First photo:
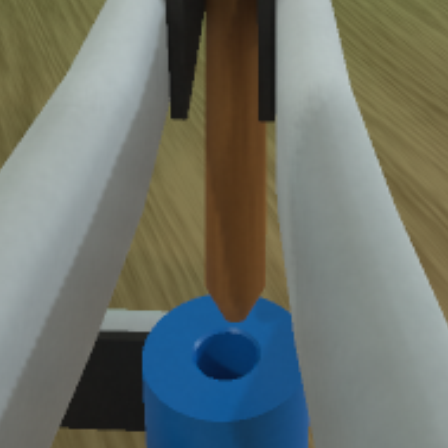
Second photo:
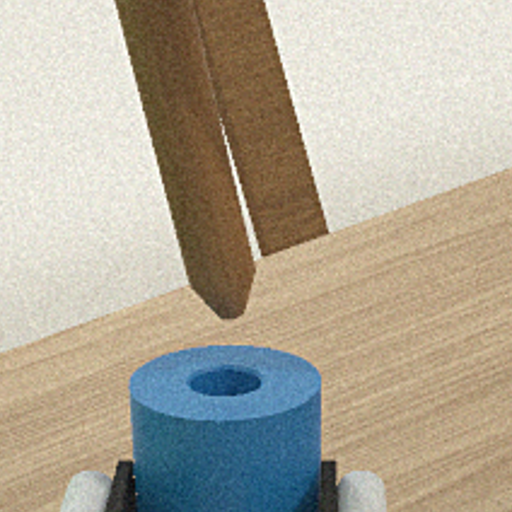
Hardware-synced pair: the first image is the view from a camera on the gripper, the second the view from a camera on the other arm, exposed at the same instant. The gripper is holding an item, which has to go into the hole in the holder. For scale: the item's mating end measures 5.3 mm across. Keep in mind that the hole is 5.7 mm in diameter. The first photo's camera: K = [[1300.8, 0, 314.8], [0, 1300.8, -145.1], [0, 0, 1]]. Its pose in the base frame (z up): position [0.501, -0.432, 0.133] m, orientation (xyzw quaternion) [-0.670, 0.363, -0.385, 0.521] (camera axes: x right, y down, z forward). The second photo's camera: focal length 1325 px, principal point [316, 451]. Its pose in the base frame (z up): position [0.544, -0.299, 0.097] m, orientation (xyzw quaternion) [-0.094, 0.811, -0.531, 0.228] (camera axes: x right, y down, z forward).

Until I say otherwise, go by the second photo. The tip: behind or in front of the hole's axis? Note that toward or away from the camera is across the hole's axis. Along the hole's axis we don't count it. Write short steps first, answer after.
The second photo: tip at [232, 314], hole at [225, 380]
The first photo: tip at [235, 316], hole at [226, 353]
Let g be the gap along the axis, d the offset away from the second photo's camera, and s the offset to the right in the second photo
s ≈ 0.7 mm
In the second photo it looks 5.1 mm out along the axis: 0.92 g + 0.39 d = 5.1
In the first photo it looks 0.9 mm across the axis (right is positive): 1.0 d - 0.08 s = 0.9
Solving: g = 5.1 mm, d = 1.0 mm
So: Behind

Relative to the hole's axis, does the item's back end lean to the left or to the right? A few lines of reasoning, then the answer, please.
Tip at [232, 314]
20 mm back along its center line: [167, 55]
If it were straight, that would be at [224, 49]
The difference has a component of 57.3 px to the left
At about 14.15 px/mm, that's 57.3 / 14.15 = 4.0 mm
Its back end leans asin(4.0 / 20) = 12° that way, so its tip points to the right
So: Left

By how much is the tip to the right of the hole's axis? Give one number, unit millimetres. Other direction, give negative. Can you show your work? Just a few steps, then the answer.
Tip at [232, 314], hole at [225, 380]
Gap along the axis ≈ 5.1 mm
Pushed straight in, it lands at [233, 375]
Its miss has a component of 8.7 px to the right
Scale that way ≈ 12.68 px/mm
Offset = 8.7 / 12.68 = 0.7 mm
So: 0.7
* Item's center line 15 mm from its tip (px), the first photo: [235, 159]
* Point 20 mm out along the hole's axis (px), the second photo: [216, 124]
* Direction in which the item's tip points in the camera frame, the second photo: [0.20, 0.87, 0.45]
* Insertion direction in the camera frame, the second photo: [0.00, 0.90, 0.44]
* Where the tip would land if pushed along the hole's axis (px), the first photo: [236, 359]
